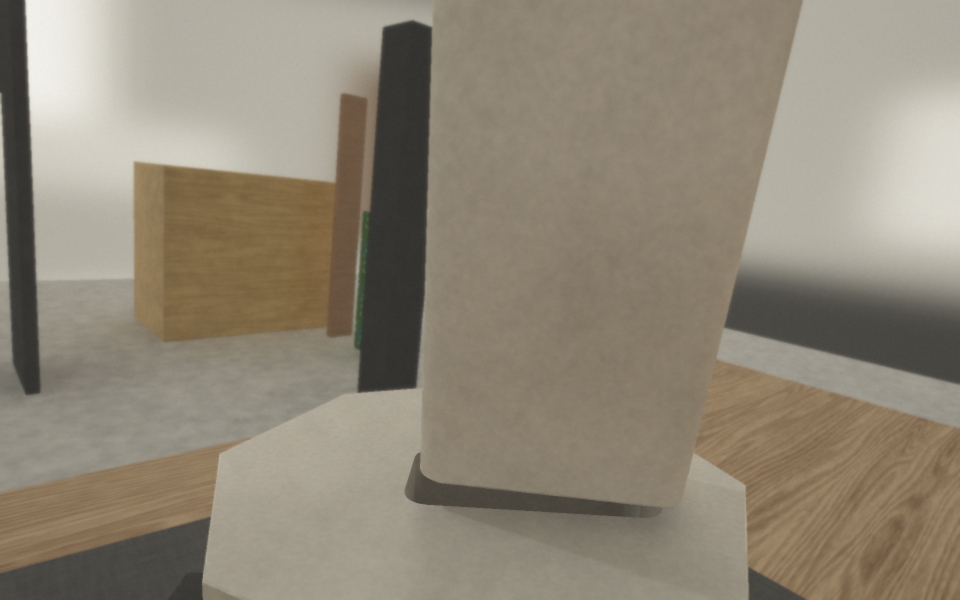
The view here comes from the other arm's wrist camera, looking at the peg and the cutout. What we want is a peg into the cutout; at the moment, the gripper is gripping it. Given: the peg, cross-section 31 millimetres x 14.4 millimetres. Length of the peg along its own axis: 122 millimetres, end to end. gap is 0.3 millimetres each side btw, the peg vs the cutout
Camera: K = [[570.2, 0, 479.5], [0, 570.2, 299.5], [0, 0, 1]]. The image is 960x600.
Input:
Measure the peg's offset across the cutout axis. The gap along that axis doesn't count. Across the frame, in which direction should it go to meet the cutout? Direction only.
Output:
left
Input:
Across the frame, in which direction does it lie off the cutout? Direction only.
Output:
right
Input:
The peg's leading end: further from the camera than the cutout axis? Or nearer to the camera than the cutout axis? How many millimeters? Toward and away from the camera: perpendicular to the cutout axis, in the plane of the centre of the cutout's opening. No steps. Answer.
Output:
1.7 mm nearer
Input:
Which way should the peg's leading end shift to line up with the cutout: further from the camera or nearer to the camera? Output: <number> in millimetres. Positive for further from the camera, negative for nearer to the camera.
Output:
1.7
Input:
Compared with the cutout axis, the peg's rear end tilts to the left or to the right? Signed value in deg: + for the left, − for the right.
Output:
-2
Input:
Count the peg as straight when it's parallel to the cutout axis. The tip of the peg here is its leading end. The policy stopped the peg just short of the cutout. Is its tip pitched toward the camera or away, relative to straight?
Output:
Its tip is pitched away from the camera.
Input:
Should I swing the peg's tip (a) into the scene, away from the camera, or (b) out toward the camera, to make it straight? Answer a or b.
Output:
b
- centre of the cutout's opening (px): [530, 479]
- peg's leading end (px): [547, 462]
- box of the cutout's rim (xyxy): [400, 447, 668, 519]
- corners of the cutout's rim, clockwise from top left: [417, 447], [637, 460], [668, 519], [400, 503]
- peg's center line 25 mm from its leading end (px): [571, 276]
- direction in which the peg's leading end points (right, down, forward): [-0.06, 0.93, 0.37]
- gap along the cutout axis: 3.5 mm
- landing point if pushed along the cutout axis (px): [545, 488]
